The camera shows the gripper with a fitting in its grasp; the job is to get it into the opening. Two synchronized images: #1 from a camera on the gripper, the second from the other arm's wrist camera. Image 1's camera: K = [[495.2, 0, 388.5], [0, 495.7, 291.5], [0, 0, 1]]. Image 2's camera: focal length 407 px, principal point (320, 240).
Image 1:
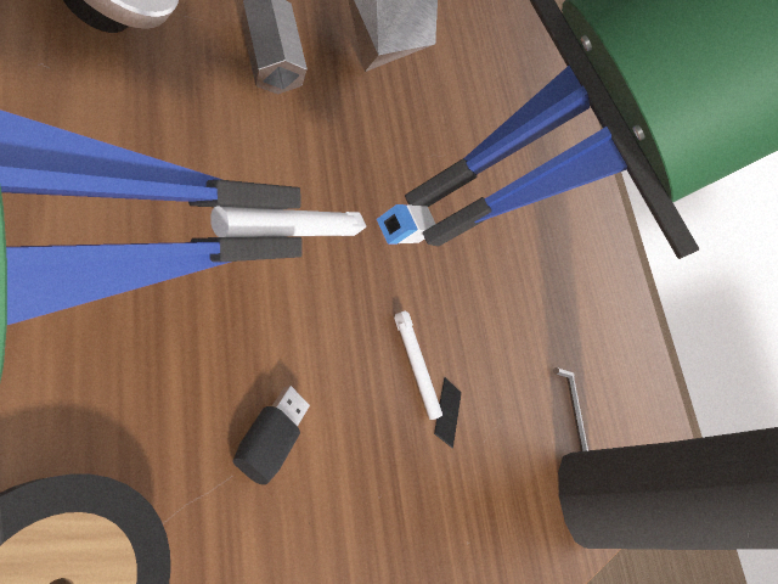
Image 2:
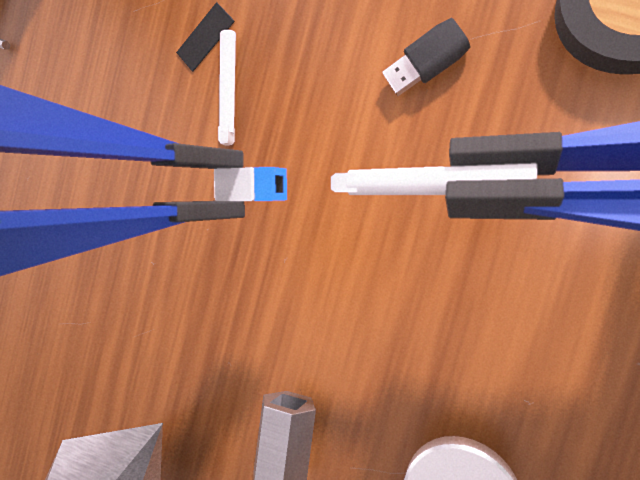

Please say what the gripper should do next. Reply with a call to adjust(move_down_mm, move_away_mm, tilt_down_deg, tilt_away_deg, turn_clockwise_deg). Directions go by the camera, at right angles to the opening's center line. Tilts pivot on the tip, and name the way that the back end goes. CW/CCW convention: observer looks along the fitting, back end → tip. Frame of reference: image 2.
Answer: adjust(0.0, 0.0, 0, 0, 0)

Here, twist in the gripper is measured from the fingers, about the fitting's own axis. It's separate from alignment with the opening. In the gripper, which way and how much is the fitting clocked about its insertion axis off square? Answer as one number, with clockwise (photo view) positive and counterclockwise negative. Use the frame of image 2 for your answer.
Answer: -29°

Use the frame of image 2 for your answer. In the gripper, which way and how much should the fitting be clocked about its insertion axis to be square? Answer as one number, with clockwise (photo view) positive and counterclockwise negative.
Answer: 29°
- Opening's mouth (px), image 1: (392, 224)
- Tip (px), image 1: (360, 224)
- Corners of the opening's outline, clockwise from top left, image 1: (383, 221), (394, 213), (401, 227), (389, 235)
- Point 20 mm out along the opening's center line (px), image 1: (359, 224)
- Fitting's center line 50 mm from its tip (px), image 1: (246, 222)
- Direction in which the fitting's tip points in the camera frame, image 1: [0.57, -0.10, 0.81]
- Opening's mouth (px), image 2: (279, 184)
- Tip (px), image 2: (333, 183)
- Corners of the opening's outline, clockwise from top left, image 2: (275, 174), (283, 175), (283, 193), (275, 193)
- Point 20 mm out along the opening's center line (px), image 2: (333, 183)
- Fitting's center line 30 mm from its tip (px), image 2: (427, 181)
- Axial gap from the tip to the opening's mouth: 19.9 mm
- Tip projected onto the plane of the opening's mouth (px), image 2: (279, 184)
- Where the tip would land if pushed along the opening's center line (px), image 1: (392, 224)
